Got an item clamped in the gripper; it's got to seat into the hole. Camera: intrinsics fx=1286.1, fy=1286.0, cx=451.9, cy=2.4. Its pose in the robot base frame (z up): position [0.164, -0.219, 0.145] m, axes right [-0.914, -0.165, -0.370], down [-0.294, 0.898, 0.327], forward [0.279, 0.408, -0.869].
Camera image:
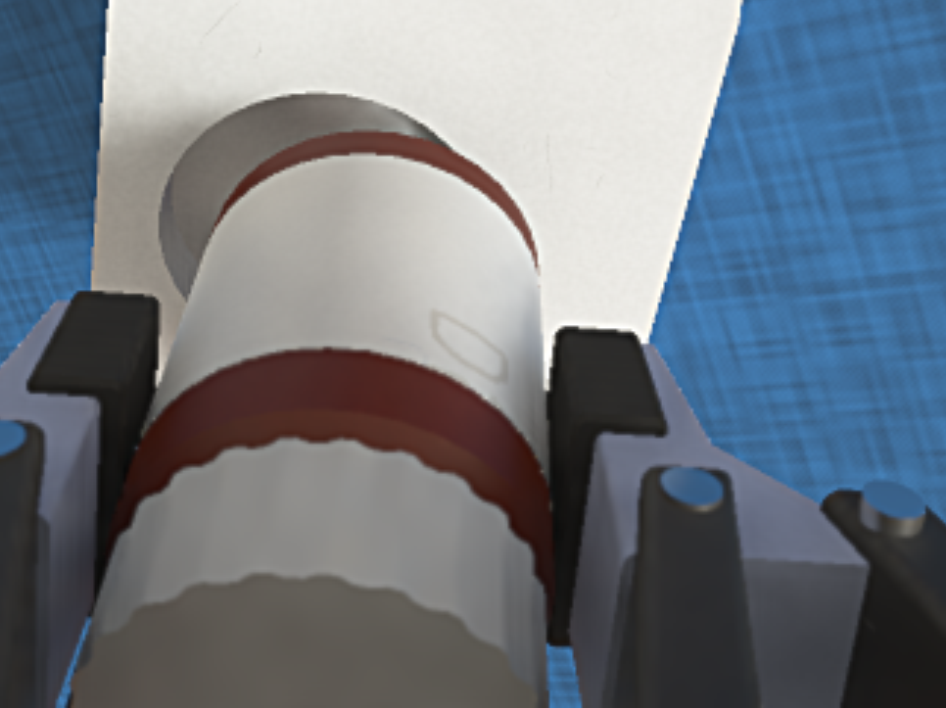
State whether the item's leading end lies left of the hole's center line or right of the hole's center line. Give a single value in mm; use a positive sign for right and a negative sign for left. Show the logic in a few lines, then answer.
Leading end at [375, 263], hole at [323, 236]
Gap along the axis ≈ 7.0 mm
Pushed straight in, it lands at [377, 226]
Its miss has a component of 53.3 px right
Scale that way ≈ 8.66 px/mm
Offset = 53.3 / 8.66 = 6.2 mm
Answer: 6.2
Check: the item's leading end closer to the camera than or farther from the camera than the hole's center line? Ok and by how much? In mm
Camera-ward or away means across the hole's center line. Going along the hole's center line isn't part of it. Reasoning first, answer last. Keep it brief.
Leading end at [375, 263], hole at [323, 236]
Gap along the axis ≈ 7.0 mm
Pushed straight in, it lands at [377, 226]
Its miss has a component of 15.1 px closer to the camera
Scale that way ≈ 7.22 px/mm
Offset = 15.1 / 7.22 = 2.1 mm
Answer: 2.1 mm closer
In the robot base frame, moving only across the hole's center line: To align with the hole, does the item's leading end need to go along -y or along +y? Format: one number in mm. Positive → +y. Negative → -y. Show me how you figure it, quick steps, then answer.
Move right ≈ -6.2 mm, along [-0.92, -0.04, -0.38]
Move farther from the camera ≈ 2.1 mm, along [-0.04, 1.00, -0.02]
y: -6.2 × -0.04 + 2.1 × 1.0 = 2.3 mm
Answer: 2.3
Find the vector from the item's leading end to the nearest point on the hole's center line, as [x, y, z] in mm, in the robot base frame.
[5.6, 2.4, 2.3]
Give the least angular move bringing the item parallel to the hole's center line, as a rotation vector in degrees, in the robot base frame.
[0, -2, 0]
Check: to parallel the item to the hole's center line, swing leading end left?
Yes
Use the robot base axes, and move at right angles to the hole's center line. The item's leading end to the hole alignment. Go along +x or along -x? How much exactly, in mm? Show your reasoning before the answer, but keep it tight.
Move right ≈ -6.2 mm, along [-0.92, -0.04, -0.38]
Move farther from the camera ≈ 2.1 mm, along [-0.04, 1.00, -0.02]
x: -6.2 × -0.92 + 2.1 × -0.04 = 5.6 mm
Answer: 5.6 mm +x
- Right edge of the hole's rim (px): [485, 252]
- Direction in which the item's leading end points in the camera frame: [0.03, -0.41, 0.91]
